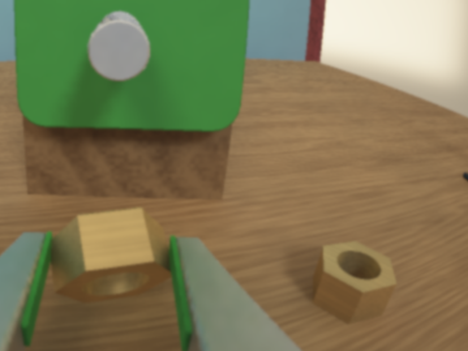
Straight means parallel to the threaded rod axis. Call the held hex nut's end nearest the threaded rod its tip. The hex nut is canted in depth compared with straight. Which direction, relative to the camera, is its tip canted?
Toward the camera

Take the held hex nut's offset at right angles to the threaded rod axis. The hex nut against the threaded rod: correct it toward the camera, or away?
toward the camera

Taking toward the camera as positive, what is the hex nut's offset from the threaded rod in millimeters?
-43.8 mm

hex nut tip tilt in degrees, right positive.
-13

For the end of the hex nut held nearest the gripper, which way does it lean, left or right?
right
